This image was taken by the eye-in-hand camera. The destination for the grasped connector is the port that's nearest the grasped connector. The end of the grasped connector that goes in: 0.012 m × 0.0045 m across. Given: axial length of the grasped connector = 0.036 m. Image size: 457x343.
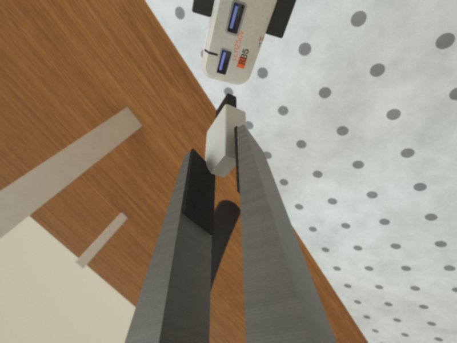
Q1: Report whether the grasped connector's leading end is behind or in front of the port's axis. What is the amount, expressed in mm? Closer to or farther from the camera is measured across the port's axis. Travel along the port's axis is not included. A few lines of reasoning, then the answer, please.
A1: Tip at (225, 104), port at (224, 62)
Gap along the axis ≈ 30.9 mm
Pushed straight in, it lands at (225, 73)
Its miss has a component of 11.3 px away from the viewer
Scale that way ≈ 1.83 px/mm
Offset = 11.3 / 1.83 = 6.2 mm
So: Behind, 6.2 mm
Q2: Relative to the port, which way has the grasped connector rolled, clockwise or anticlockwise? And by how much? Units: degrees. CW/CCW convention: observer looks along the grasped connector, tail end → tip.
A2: Clockwise, 13 degrees
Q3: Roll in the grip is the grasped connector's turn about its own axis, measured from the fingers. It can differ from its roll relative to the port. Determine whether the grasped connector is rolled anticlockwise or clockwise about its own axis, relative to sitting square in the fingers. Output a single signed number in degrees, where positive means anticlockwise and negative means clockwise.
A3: 30
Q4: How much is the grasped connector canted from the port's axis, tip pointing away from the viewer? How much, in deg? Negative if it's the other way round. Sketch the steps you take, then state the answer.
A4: Tip at (225, 104)
30 mm back along its center line: (224, 154)
If it were straight, that would be at (226, 146)
The difference has a component of 8.1 px away from the viewer
At about 1.97 px/mm, that's 8.1 / 1.97 = 4.1 mm
Its tail end leans asin(4.1 / 30) = 8° that way, so its tip points toward the viewer
So: -8
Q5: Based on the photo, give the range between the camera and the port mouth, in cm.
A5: 14.5 cm
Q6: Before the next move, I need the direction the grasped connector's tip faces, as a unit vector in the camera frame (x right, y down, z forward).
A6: [0.02, -0.80, 0.60]
